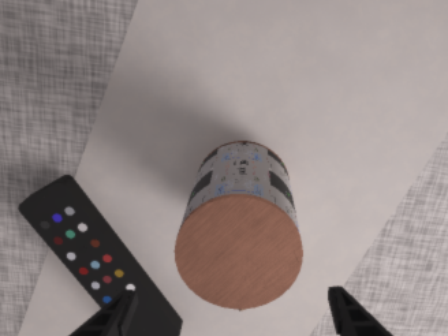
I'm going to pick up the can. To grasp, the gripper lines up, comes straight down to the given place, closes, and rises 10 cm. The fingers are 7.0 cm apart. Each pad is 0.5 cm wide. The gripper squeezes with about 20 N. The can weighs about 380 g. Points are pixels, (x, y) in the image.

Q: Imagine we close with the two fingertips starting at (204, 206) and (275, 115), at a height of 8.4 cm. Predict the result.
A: A finger hits the can on the way in.
